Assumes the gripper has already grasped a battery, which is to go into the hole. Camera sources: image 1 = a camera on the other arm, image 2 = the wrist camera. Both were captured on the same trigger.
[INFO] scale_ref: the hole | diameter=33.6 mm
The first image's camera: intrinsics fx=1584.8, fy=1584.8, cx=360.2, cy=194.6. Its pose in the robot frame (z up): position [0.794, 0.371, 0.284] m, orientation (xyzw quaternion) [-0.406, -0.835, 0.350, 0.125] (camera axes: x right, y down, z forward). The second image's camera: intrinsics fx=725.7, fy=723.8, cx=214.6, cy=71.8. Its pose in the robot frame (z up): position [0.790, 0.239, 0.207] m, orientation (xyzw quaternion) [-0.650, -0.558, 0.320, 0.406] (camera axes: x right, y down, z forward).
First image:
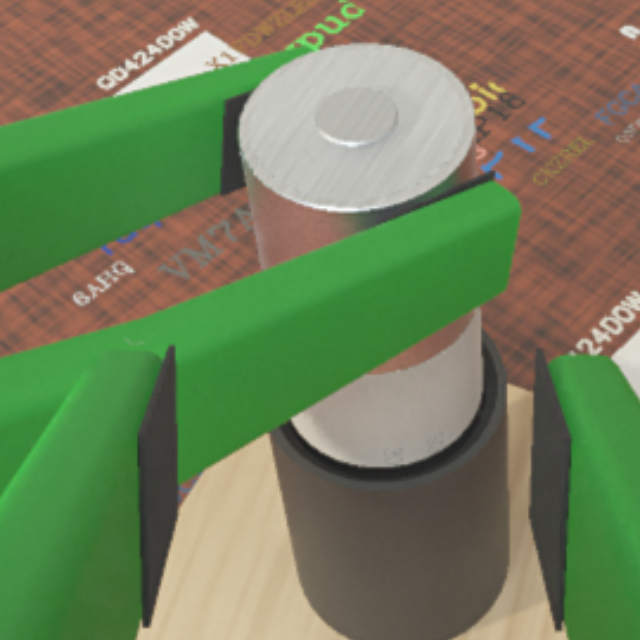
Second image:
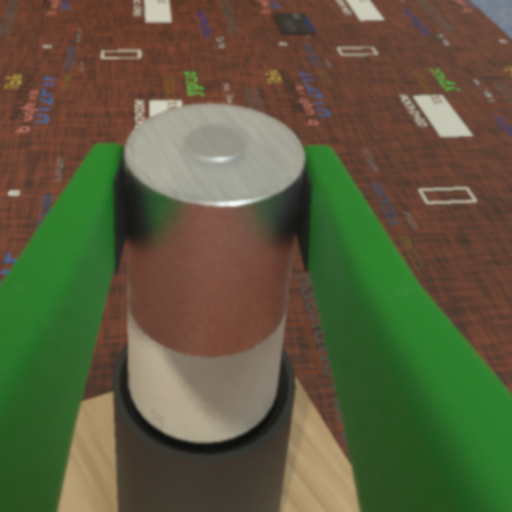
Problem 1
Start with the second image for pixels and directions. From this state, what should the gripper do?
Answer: It's lined up and straight, so push it straight in.

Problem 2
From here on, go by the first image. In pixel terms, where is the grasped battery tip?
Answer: (383, 384)

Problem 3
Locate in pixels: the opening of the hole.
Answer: (384, 386)

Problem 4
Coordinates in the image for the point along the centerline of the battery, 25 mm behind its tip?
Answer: (373, 288)

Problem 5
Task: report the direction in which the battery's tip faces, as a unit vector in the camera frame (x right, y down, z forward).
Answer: [0.07, 0.68, 0.73]

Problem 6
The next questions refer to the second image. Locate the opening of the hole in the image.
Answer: (204, 376)

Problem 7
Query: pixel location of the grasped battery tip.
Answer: (203, 375)

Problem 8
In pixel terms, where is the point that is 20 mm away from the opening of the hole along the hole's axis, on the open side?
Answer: (207, 311)

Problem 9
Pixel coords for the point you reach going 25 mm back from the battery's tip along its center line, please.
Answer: (207, 292)

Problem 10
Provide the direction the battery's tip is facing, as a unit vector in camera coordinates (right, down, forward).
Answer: [-0.04, 0.88, 0.46]

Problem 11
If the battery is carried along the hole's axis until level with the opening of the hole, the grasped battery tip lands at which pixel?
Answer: (203, 376)

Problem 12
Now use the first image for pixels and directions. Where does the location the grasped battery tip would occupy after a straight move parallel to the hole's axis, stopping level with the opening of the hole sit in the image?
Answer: (383, 385)
